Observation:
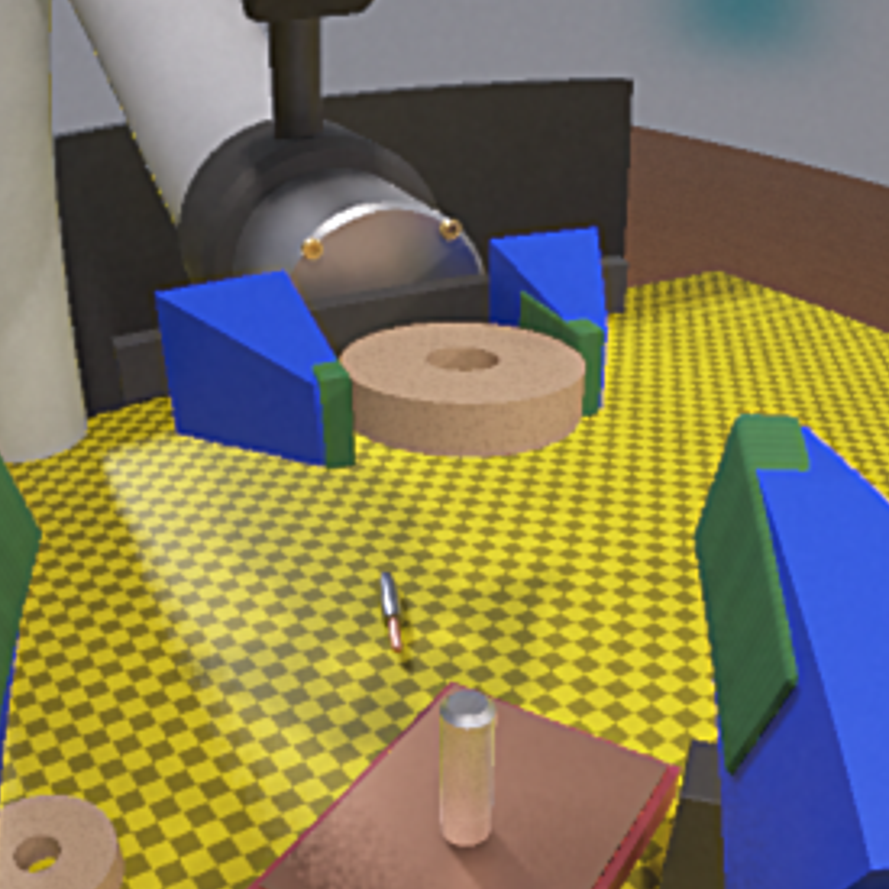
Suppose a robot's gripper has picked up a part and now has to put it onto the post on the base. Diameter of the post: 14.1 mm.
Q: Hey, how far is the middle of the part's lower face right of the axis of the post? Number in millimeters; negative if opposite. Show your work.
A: Leading end at [461, 408], post at [467, 703]
Gap along the axis ≈ 79.3 mm
Pushed straight on, it lands at [460, 706]
Its miss has a component of 7.7 px left
Scale that way ≈ 4.05 px/mm
Offset = 7.7 / 4.05 = 1.9 mm
So: -1.9
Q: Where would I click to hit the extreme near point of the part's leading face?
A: [460, 458]
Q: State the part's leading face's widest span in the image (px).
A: 239
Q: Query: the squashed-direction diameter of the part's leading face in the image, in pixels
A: 90
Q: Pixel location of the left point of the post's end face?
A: [447, 703]
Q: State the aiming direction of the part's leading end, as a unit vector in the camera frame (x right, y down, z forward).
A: [-0.01, 0.86, 0.51]
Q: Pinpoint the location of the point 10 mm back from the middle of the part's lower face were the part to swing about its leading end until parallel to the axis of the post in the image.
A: [461, 363]
